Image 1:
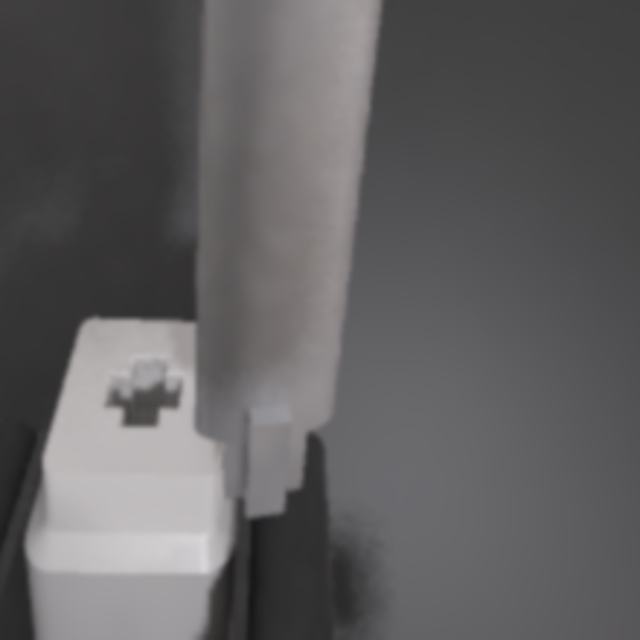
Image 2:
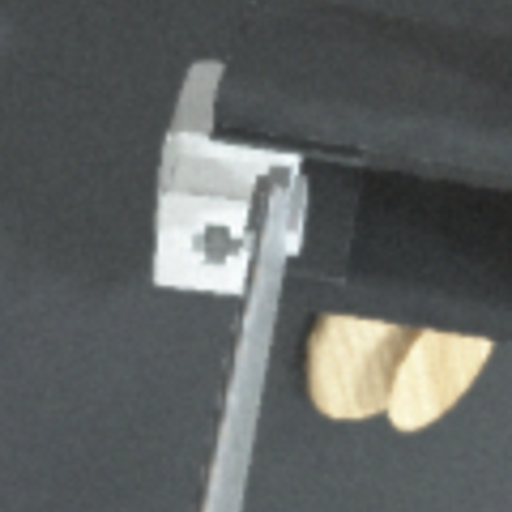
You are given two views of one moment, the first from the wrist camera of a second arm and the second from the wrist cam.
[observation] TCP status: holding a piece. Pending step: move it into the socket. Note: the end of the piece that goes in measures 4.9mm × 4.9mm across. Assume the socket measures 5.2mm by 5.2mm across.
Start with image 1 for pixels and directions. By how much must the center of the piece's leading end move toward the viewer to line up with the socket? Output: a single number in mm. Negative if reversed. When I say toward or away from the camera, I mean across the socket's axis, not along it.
-6.3
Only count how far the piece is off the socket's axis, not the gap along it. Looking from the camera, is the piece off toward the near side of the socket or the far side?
Near side
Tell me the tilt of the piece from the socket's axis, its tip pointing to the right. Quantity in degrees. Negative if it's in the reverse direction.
1
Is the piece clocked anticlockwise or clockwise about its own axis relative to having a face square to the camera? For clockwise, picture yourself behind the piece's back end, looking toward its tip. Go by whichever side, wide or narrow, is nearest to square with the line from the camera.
Anticlockwise
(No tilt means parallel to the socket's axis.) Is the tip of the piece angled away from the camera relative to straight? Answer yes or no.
no
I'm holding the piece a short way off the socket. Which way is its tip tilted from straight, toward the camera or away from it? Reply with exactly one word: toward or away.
toward
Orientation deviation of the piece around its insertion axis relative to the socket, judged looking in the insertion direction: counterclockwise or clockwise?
counterclockwise
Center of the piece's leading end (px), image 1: (260, 476)
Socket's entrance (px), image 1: (145, 390)
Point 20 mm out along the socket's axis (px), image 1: (146, 168)
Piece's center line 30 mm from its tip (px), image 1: (288, 81)
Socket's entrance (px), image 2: (215, 245)
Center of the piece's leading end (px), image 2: (282, 184)
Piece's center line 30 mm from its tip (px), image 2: (229, 445)
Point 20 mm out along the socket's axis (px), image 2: (178, 406)
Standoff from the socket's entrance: 0.2 mm
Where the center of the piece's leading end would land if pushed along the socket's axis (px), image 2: (282, 182)
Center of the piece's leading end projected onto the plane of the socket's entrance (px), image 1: (260, 478)
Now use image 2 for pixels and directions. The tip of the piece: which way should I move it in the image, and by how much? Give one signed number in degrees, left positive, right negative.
2°
